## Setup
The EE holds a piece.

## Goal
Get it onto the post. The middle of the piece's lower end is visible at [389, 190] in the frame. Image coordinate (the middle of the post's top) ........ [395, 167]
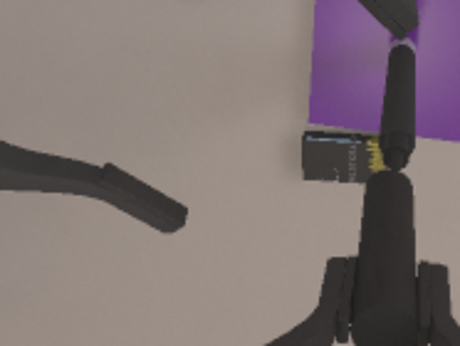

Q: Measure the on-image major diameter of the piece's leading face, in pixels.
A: 49
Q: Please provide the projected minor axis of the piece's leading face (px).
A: 43
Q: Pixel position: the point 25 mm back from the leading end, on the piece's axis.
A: [387, 240]
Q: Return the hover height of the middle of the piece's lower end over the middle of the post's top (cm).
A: 0.87
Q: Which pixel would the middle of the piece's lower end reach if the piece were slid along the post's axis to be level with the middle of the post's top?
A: [390, 176]
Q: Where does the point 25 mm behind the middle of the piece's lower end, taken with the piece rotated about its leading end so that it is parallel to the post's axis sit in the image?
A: [385, 240]
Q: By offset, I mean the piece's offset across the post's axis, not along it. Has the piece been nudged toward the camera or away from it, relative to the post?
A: Away from it
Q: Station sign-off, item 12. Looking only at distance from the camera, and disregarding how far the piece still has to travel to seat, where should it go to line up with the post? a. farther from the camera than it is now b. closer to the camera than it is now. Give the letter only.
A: b
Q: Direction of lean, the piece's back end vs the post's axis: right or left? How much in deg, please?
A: 1 deg right
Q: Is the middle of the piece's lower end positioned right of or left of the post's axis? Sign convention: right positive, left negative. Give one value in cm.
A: -0.12
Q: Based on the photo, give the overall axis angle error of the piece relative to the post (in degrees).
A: 1
